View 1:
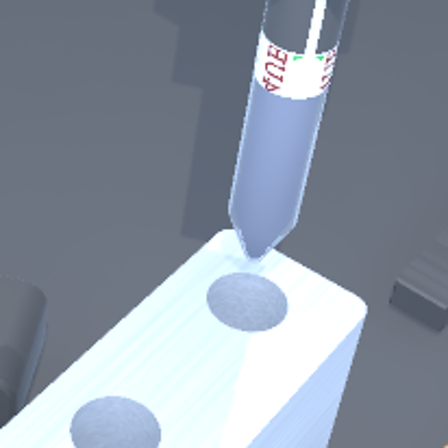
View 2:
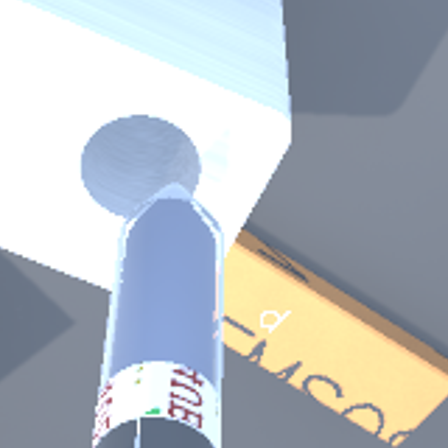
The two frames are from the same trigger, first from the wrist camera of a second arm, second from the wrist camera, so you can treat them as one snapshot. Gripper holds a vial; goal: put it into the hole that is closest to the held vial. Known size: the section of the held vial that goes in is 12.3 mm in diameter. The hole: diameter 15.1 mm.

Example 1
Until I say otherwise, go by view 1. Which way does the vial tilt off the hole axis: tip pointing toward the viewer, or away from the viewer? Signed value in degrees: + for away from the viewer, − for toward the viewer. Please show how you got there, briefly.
If it were straight, the vial would be seen about 47° from end-on
It's seen about 46° from end-on
Its rear end leans 47 - 46 = 1° toward the viewer, so its tip points away from the viewer
So: 1
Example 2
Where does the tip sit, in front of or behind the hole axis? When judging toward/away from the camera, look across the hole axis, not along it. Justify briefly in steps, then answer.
View 1: tip at [253, 256], hole at [247, 301]
View 2: tip at [174, 194], hole at [140, 168]
Let g be the gap along the axis, d the offset away from view 1's camera, and s the offset to the right in view 1
s ≈ -0.6 mm
In view 1 it looks 8.2 mm out along the axis: 0.71 g + 0.71 d = 8.2
In view 2 it looks 4.4 mm across the axis (right is positive): 1.0 d + 0.08 s = 4.4
Solving: g = 7.1 mm, d = 4.4 mm
So: behind
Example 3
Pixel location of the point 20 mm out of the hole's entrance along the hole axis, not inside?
[264, 222]
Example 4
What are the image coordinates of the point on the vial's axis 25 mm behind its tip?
[275, 154]
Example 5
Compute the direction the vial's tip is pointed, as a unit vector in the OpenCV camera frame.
[-0.09, 0.74, 0.67]
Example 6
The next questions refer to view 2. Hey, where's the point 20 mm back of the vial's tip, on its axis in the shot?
[168, 287]
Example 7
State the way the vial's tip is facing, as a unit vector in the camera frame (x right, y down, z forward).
[0.03, -0.54, 0.84]
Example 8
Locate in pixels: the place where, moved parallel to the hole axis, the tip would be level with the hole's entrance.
[176, 164]
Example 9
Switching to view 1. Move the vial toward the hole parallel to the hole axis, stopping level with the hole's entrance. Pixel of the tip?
[247, 284]
